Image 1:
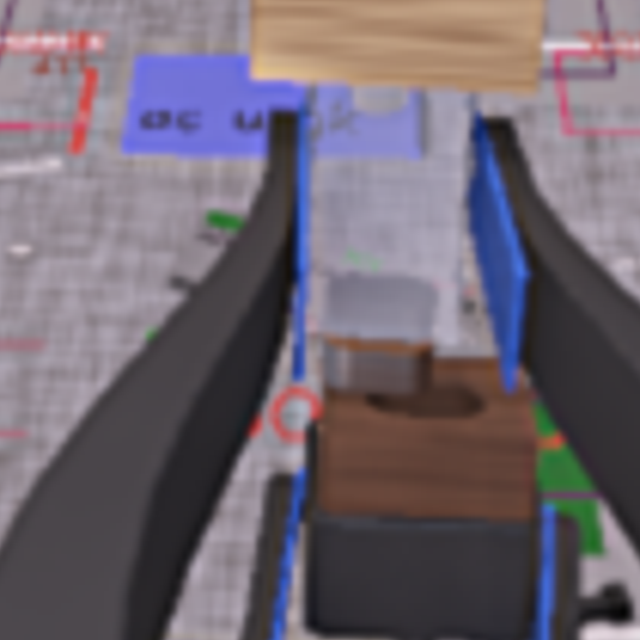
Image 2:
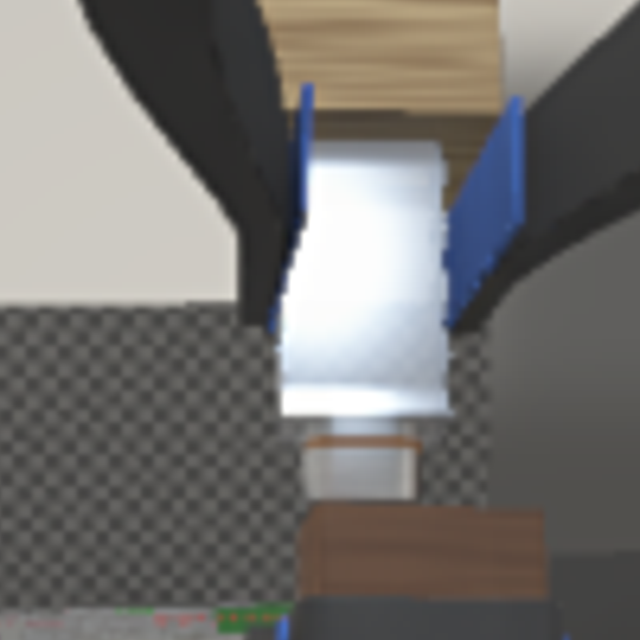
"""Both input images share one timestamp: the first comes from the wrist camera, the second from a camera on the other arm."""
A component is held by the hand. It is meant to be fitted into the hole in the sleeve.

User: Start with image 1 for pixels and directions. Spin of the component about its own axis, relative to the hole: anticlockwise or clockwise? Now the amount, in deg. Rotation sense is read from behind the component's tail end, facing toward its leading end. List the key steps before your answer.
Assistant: Across its leading end, its midline runs from (325, 376) to (428, 383)
Matched to the hole, that would run from (325, 378) to (428, 381)
So it's rolled about 4° clockwise
Final answer: Clockwise, 4°
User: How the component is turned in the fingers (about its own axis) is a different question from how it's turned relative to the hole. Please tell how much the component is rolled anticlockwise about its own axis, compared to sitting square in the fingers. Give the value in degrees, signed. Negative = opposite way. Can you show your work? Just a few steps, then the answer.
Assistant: Across its leading end, its midline runs from (325, 376) to (428, 383)
Square in the fingers, that would run from (325, 378) to (428, 381)
So it's rolled about 4° clockwise
Final answer: -4
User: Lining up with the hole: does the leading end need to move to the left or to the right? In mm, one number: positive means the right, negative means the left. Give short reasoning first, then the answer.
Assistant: Leading end at (376, 379), hole at (426, 396)
Gap along the axis ≈ 1.8 mm
Pushed straight in, it lands at (375, 394)
Its miss has a component of 50.2 px to the left
Scale that way ≈ 9.33 px/mm
Offset = 50.2 / 9.33 = 5.4 mm
Final answer: +5.4
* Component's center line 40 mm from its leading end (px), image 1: (396, 19)
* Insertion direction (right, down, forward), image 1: [-0.02, 0.94, 0.33]
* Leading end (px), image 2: (362, 505)
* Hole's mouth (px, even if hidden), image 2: (416, 523)
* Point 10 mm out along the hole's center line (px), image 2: (415, 426)
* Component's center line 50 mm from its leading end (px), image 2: (358, 47)
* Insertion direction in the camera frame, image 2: [0.00, 0.99, -0.17]
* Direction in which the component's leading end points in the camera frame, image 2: [0.00, 0.98, -0.20]
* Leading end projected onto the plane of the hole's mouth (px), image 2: (362, 522)
